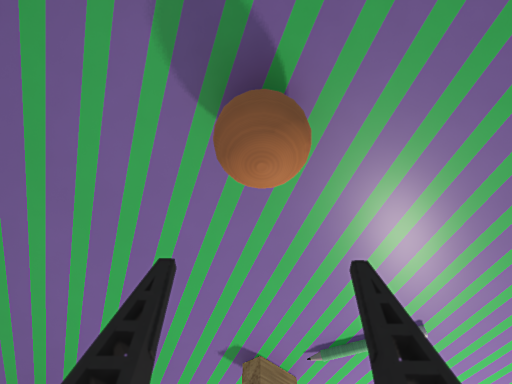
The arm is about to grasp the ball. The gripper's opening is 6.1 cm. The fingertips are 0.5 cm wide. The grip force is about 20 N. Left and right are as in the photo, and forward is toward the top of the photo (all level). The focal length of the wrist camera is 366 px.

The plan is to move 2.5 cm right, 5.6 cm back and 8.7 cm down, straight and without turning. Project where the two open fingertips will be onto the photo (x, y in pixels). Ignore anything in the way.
[253, 215] and [350, 216]

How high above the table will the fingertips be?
1.6 cm

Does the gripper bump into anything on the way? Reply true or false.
false
